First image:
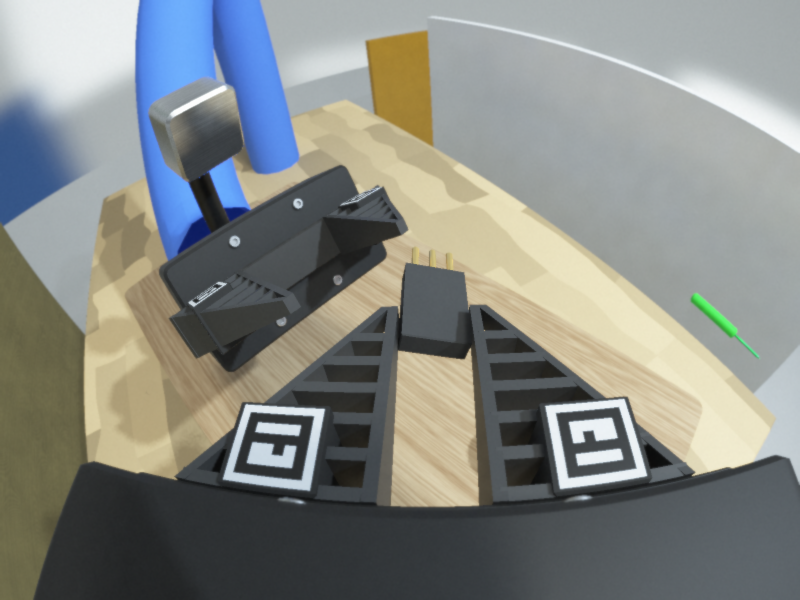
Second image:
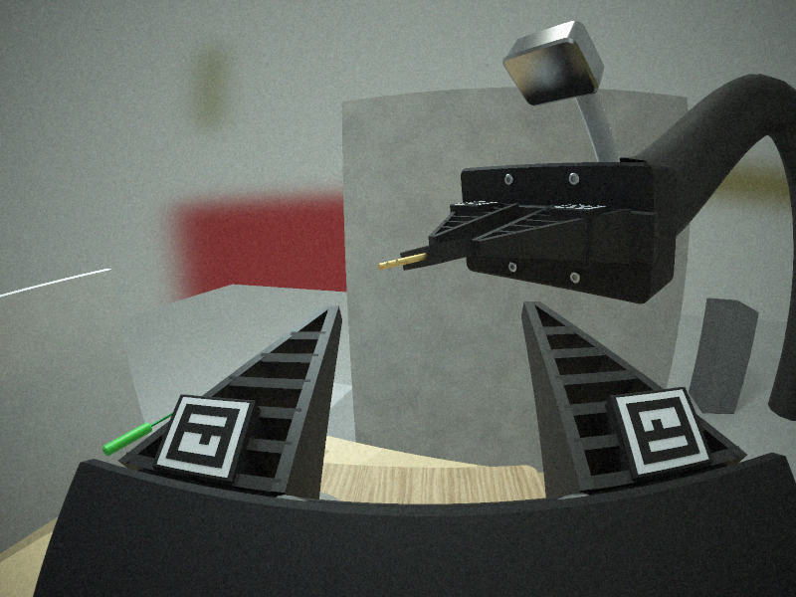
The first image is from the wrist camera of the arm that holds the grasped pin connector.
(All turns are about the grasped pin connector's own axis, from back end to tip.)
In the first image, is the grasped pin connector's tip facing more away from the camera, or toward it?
Away
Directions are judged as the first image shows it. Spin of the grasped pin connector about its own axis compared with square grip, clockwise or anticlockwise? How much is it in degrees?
Clockwise, 14°
